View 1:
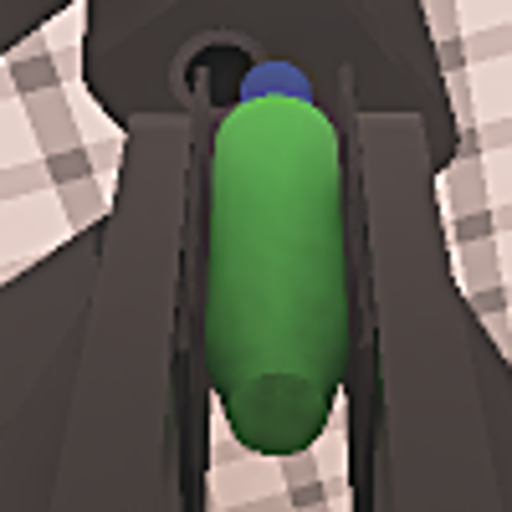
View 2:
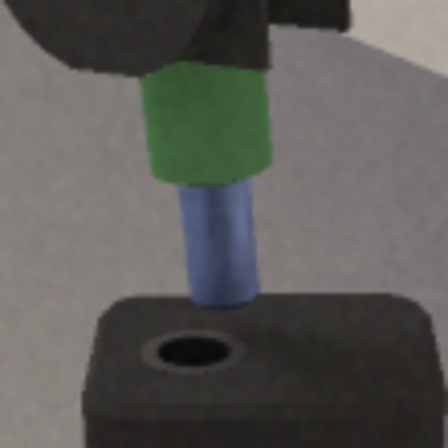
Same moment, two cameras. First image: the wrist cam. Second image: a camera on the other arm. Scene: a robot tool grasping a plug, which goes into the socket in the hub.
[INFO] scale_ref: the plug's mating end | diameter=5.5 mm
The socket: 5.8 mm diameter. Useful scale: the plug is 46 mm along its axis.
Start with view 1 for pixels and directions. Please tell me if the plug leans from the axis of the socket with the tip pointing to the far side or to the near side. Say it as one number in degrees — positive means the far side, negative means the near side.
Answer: 3

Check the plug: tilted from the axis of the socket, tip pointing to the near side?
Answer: no

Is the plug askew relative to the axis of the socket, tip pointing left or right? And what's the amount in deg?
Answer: right, 3°

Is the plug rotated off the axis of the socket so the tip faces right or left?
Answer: right
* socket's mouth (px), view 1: [221, 75]
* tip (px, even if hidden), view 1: [275, 88]
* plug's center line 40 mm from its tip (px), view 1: [277, 363]
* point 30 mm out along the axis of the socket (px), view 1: [238, 281]
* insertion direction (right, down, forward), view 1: [-0.06, -0.50, 0.87]
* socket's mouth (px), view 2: [193, 352]
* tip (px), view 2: [225, 301]
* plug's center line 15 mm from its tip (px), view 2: [206, 110]
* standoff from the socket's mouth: 2.7 mm
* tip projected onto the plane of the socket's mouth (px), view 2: [226, 333]
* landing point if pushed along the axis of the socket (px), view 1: [273, 72]
